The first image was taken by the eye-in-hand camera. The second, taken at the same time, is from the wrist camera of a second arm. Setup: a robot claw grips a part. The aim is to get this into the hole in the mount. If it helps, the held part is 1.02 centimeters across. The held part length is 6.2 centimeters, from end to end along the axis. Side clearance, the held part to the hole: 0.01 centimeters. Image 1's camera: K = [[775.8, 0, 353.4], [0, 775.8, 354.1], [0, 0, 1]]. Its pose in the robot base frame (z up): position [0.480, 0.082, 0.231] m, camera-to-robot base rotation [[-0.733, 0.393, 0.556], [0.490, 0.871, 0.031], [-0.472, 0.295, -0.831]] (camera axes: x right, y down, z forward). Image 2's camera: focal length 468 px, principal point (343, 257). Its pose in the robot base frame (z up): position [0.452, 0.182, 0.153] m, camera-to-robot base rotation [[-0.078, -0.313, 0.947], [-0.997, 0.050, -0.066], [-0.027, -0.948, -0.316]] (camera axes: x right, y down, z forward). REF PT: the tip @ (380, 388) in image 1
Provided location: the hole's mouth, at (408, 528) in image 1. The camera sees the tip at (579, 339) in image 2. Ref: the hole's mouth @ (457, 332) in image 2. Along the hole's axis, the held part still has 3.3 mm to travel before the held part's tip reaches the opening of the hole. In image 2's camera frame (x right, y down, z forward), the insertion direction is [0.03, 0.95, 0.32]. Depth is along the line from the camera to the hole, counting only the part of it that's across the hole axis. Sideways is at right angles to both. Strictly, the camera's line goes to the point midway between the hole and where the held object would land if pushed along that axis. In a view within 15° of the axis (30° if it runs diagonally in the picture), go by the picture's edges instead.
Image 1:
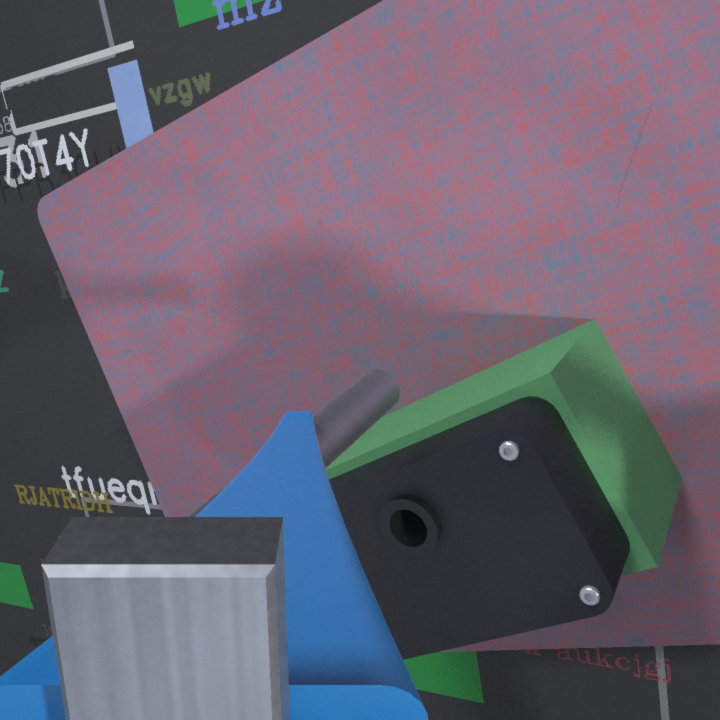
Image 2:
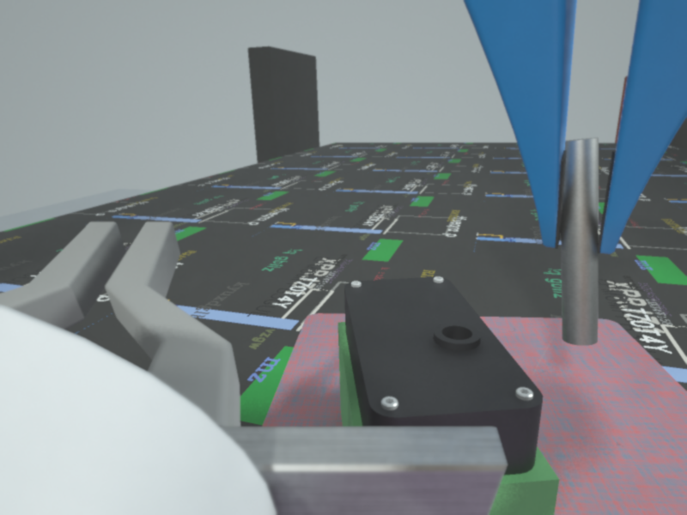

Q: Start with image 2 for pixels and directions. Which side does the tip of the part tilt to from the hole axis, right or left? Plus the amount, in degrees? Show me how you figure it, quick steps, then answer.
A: Tip at (579, 339)
50 mm back along its center line: (579, 181)
If it were straight, that would be at (603, 182)
The difference has a component of 22.2 px left
At about 3.84 px/mm, that's 22.2 / 3.84 = 5.8 mm
Its back end leans asin(5.8 / 50) = 7° that way, so its tip points right
So: 7° right
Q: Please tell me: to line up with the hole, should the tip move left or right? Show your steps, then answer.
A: Tip at (579, 339), hole at (457, 332)
Gap along the axis ≈ 3.3 mm
Pushed straight in, it lands at (578, 348)
Its miss has a component of 122.2 px right
Scale that way ≈ 3.21 px/mm
Offset = 122.2 / 3.21 = 38.1 mm
So: Left
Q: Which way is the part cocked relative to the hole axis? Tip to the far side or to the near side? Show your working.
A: If it were straight, the part would be seen about 64° from end-on
It's seen about 68° from end-on
Its back end leans 68 - 64 = 4° to the far side, so its tip points to the near side
So: Near side
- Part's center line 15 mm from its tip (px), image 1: (346, 418)
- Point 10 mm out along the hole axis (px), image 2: (458, 306)
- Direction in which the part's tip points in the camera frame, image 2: [0.10, 0.98, 0.19]
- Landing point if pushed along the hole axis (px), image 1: (386, 384)
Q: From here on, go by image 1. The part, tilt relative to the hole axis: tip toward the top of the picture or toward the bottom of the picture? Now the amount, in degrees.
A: 1° up
